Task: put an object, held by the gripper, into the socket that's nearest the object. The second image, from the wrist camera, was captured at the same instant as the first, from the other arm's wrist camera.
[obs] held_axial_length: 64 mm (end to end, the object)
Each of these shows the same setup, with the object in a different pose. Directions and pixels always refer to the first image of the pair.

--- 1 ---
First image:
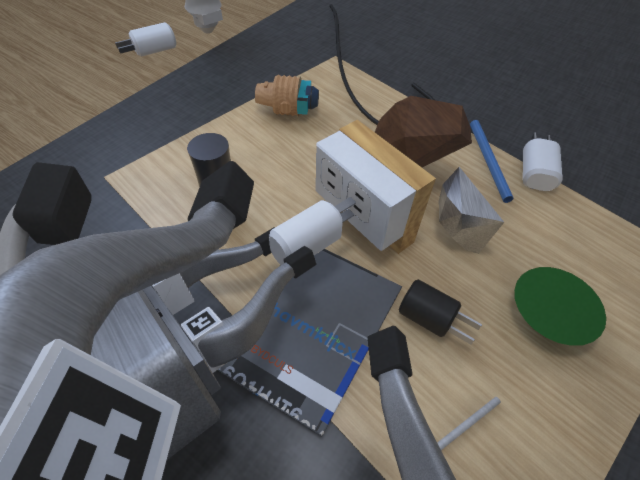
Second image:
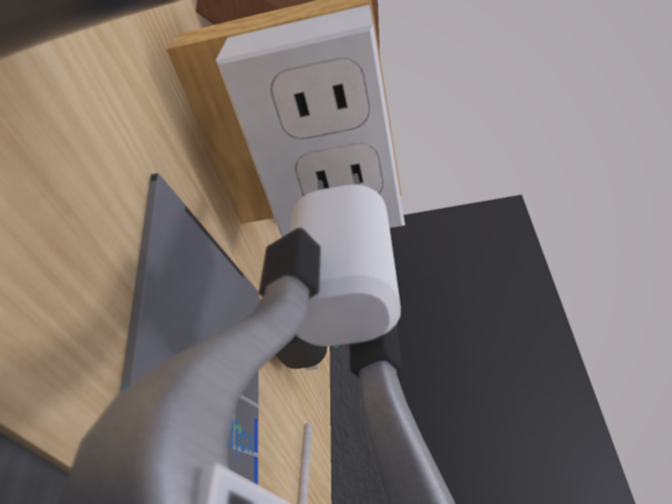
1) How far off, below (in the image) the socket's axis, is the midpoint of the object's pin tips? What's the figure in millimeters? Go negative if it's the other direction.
-0.2
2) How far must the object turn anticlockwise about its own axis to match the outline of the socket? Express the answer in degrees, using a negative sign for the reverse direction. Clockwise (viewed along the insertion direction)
0.0
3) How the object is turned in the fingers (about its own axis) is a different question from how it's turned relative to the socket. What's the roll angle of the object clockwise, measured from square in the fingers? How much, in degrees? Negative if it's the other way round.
+24.0
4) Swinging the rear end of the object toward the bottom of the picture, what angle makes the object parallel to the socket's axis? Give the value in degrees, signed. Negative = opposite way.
+0.1
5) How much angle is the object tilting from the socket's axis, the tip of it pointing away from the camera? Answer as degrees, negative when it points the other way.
+0.2
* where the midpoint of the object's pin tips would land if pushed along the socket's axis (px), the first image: (358, 202)

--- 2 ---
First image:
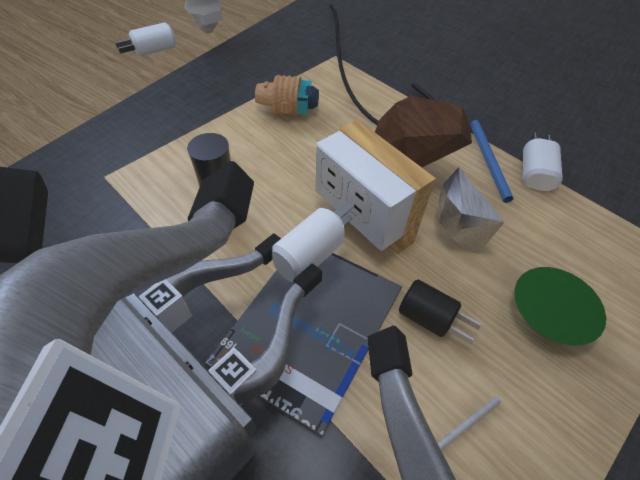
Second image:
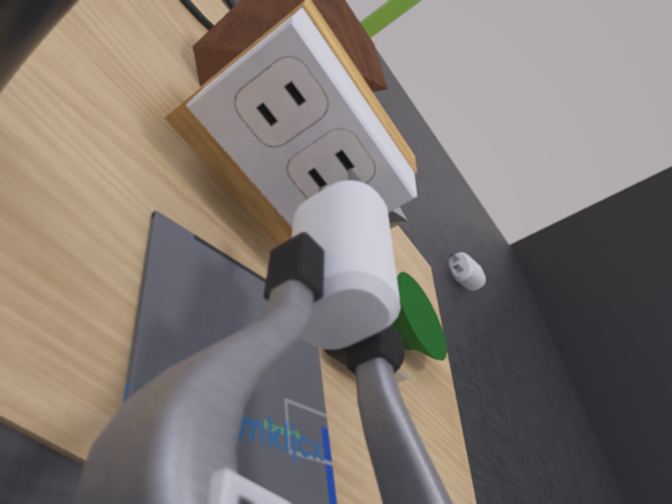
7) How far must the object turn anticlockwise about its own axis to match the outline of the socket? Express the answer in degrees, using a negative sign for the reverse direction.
0.0
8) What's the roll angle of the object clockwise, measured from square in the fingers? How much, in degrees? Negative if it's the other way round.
0.0
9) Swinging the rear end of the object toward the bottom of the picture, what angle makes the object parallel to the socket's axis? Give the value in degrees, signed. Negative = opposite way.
-7.1
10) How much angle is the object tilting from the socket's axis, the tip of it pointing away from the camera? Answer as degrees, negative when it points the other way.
+4.1
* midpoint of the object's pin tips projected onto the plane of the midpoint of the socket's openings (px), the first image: (361, 202)

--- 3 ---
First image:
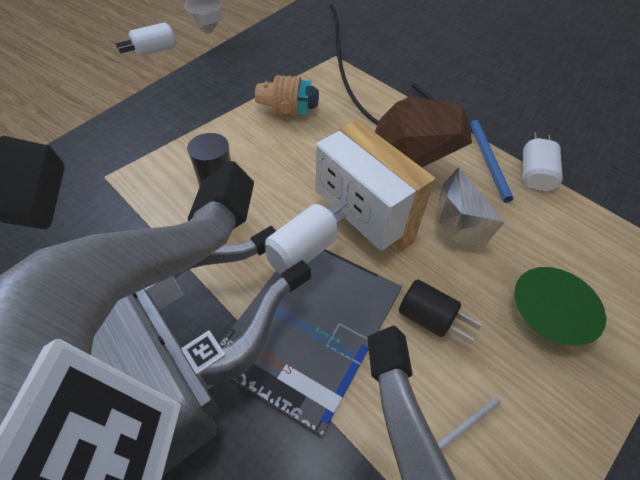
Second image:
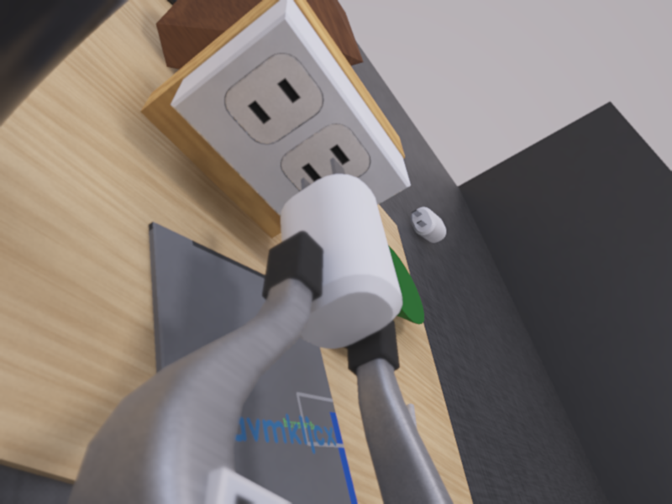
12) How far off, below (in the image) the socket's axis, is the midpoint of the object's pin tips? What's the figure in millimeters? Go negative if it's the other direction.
-2.5
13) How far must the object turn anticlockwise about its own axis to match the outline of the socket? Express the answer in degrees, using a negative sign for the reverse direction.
-1.2
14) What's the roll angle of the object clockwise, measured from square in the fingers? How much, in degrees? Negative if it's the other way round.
-0.1
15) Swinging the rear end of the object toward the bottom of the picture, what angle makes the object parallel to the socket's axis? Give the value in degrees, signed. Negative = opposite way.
-5.0
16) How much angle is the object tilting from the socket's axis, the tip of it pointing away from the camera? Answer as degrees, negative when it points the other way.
+3.8
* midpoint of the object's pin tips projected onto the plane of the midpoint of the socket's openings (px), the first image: (355, 200)

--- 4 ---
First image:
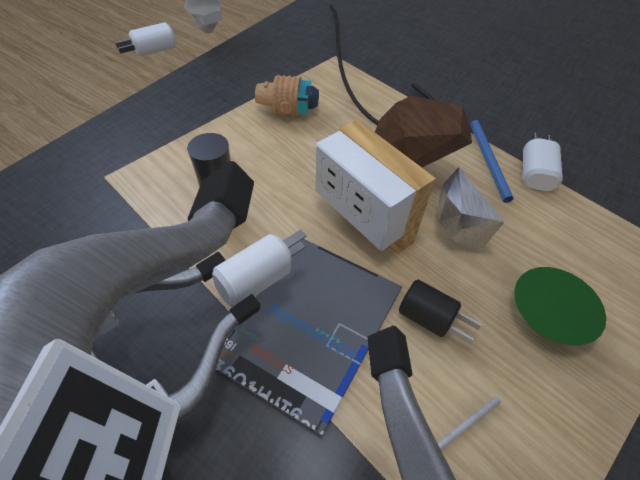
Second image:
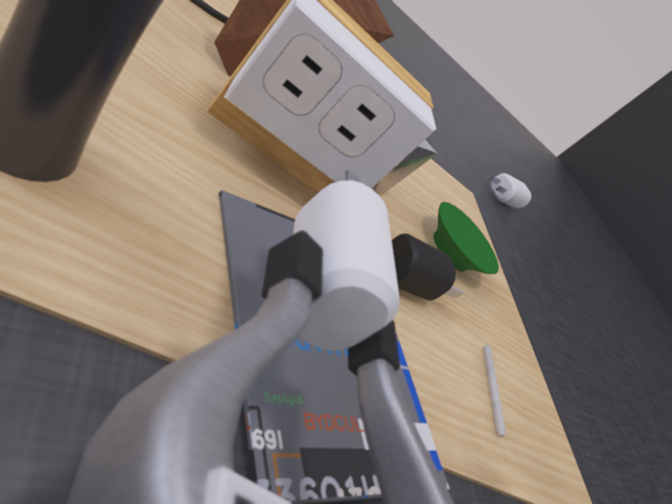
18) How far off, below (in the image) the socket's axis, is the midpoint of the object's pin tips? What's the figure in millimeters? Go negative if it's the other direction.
+0.6
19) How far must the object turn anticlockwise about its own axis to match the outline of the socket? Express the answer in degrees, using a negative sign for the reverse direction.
+3.1
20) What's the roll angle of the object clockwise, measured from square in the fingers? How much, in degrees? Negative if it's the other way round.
-9.8
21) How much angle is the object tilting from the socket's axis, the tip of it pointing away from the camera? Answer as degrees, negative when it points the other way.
+2.3
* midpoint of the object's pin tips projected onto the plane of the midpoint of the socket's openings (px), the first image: (355, 205)

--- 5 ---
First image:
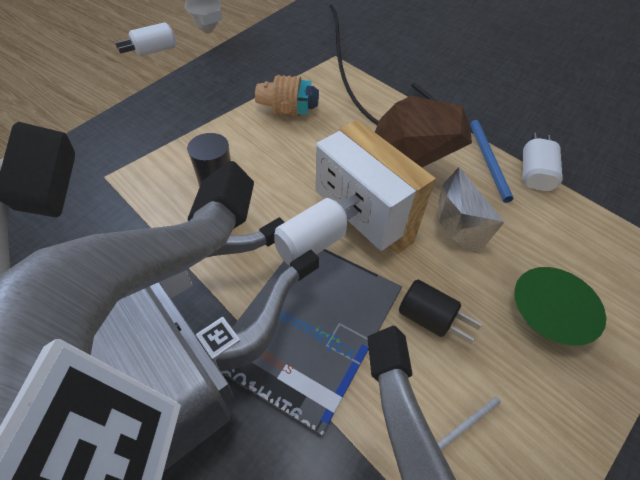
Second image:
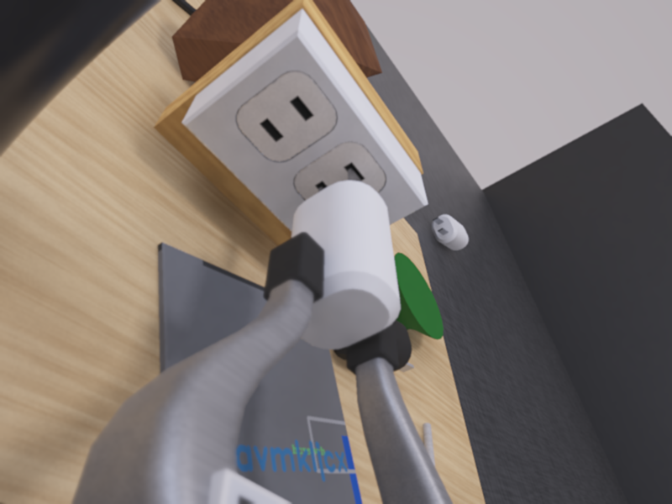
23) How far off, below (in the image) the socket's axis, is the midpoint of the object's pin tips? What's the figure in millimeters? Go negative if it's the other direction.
0.0
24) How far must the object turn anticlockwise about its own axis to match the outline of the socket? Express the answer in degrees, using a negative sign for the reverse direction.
0.0
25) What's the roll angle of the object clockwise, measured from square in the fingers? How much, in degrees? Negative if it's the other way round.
0.0
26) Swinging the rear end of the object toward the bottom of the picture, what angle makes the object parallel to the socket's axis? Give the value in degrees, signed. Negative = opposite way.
0.0
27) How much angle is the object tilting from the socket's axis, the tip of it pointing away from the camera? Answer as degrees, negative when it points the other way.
0.0
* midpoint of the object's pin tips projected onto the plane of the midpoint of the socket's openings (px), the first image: (358, 202)
